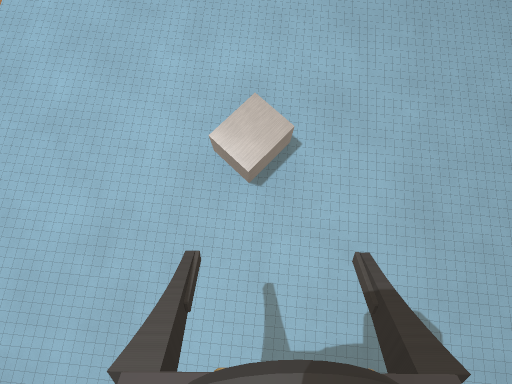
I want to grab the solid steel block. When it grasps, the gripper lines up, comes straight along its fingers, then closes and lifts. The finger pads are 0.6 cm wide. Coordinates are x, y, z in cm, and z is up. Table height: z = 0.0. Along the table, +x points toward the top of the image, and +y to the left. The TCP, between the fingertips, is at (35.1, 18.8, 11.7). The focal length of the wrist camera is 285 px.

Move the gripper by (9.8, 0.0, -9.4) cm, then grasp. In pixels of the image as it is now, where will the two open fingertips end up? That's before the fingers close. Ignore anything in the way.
(226, 139) and (306, 139)

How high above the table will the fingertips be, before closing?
2.3 cm

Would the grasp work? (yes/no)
no

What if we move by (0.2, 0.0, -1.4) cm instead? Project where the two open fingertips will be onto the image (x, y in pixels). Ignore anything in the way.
(206, 250) and (343, 251)

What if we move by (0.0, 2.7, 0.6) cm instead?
(135, 254) and (294, 255)
